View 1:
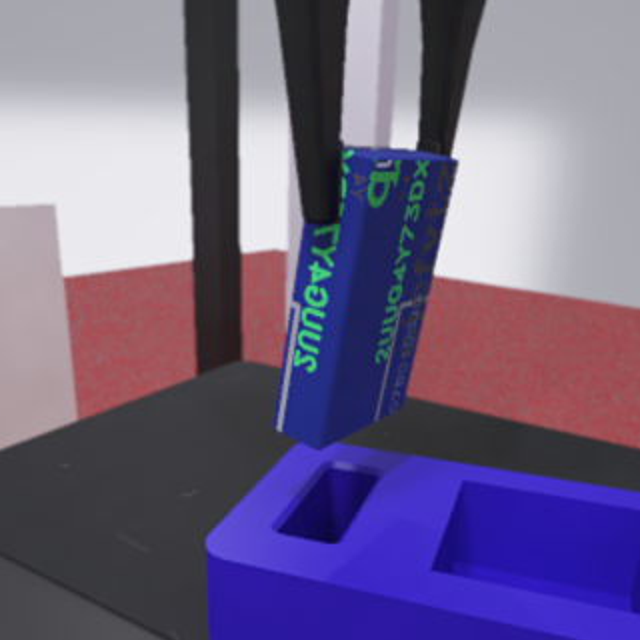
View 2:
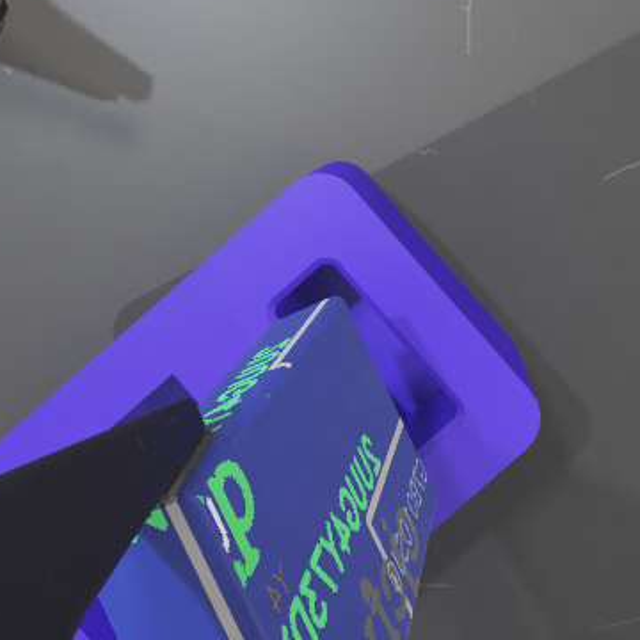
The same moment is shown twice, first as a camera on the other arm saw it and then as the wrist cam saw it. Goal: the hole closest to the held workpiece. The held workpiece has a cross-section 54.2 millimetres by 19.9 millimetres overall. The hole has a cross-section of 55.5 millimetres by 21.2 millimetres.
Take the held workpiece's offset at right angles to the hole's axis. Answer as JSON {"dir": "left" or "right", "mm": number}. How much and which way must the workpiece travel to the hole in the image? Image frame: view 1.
{"dir": "left", "mm": 2.3}
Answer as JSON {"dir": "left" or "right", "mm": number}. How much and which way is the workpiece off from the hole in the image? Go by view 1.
{"dir": "right", "mm": 2.3}
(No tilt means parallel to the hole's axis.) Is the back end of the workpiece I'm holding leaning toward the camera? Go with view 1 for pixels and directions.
Yes.
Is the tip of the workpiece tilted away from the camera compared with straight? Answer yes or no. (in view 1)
yes
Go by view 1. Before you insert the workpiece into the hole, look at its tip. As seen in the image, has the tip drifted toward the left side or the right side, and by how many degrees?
The left side, 8 degrees
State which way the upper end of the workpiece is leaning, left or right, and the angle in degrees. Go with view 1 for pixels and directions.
Right, 8 degrees
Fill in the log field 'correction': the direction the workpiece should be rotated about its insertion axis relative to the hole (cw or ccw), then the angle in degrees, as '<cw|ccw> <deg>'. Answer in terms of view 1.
ccw 16
